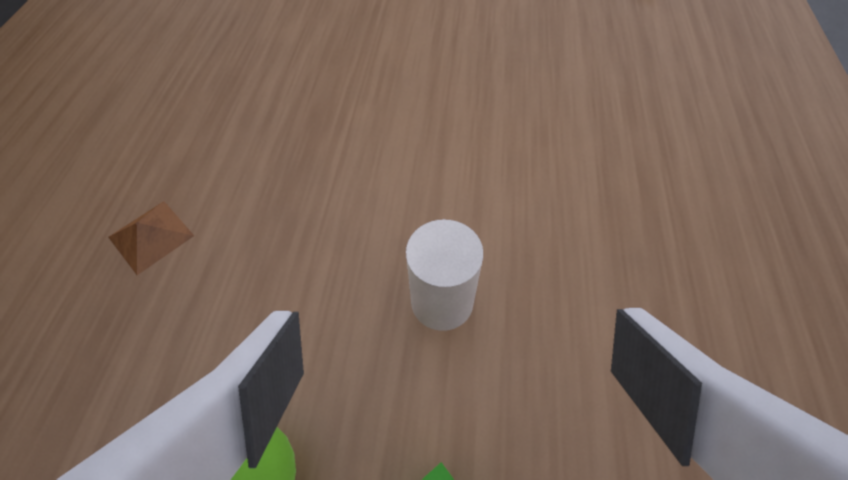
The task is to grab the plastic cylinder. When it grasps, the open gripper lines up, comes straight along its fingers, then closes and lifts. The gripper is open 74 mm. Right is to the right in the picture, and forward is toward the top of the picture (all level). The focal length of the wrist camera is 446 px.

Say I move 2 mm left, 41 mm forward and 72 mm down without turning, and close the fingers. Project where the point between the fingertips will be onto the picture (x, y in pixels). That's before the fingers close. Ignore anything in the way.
(440, 302)

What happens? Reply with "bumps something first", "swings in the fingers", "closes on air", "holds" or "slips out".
holds

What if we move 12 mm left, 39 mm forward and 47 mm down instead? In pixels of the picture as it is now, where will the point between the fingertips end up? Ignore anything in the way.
(414, 281)
